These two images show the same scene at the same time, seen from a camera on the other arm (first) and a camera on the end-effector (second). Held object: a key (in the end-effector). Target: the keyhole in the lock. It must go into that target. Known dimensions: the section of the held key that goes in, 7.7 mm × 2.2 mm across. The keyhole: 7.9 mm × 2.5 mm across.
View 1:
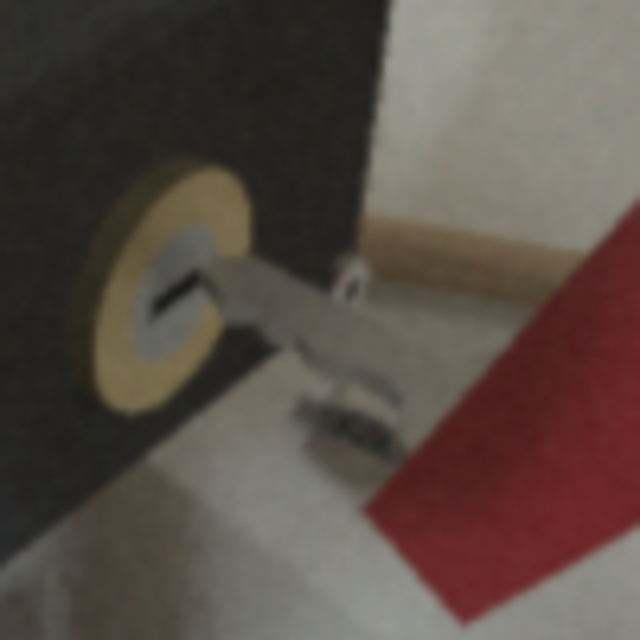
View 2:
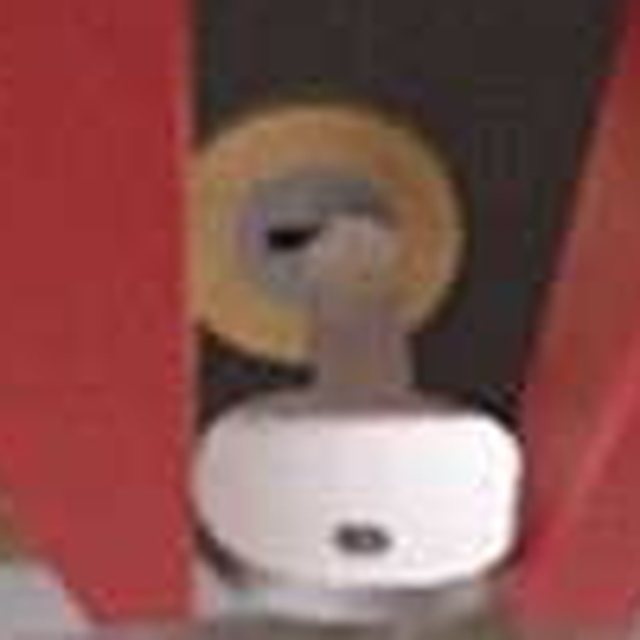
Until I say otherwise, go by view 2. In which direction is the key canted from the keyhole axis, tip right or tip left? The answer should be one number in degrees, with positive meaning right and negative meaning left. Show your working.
Tip at (349, 228)
30 mm back along its center line: (356, 438)
If it were straight, that would be at (373, 428)
The difference has a component of 17.6 px left
At about 14.51 px/mm, that's 17.6 / 14.51 = 1.2 mm
Its tail end leans asin(1.2 / 30) = 2° that way, so its tip points right
Final answer: 2
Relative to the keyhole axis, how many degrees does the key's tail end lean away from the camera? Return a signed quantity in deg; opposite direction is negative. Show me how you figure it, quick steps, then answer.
If it were straight, the key would be seen about 28° from end-on
It's seen about 29° from end-on
Its tail end leans 29 - 28 = 1° away from the camera, so its tip points towards the camera
Final answer: 1
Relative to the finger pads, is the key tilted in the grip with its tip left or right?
Right
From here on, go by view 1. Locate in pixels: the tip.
(205, 271)
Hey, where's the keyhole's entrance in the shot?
(174, 294)
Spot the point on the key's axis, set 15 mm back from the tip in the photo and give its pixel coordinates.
(327, 337)
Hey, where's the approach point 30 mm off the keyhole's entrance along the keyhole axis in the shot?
(433, 419)
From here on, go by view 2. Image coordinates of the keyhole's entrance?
(313, 239)
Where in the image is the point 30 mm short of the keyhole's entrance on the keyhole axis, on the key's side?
(330, 437)
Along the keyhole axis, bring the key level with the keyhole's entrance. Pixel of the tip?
(348, 220)
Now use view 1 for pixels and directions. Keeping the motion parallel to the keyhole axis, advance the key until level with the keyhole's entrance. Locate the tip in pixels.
(193, 265)
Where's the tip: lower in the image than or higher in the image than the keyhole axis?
Higher
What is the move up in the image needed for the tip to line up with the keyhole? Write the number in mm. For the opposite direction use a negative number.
-3.2
